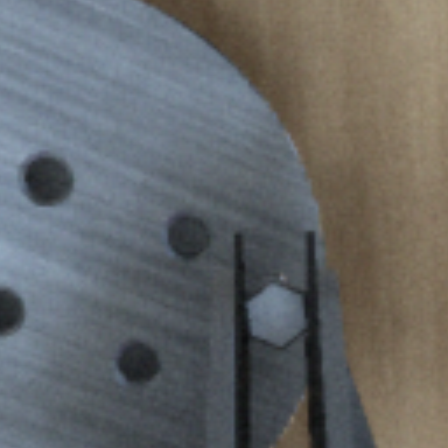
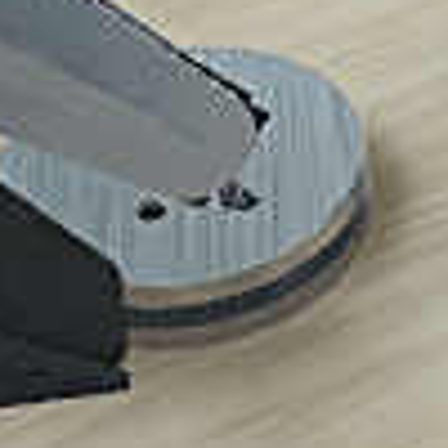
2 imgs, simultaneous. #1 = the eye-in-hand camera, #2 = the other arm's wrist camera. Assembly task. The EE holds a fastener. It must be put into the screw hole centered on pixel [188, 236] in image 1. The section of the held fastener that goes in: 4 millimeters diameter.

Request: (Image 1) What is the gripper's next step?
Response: Tilt the fastener's back end 4° right, pivoting on its leading end. Move the fastener 0.0097 m left and 0.0054 m toward the top of the picture. Then slide it straight in.
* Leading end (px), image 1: [276, 289]
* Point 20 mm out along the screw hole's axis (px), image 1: [188, 252]
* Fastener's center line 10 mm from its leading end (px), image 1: [276, 302]
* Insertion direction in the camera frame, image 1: [-0.14, -0.22, 0.96]
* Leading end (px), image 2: [232, 204]
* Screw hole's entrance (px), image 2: [243, 199]
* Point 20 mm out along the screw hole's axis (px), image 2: [231, 112]
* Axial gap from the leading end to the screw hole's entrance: 0.0087 m
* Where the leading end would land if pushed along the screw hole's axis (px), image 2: [237, 241]
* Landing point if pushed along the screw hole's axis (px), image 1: [270, 280]
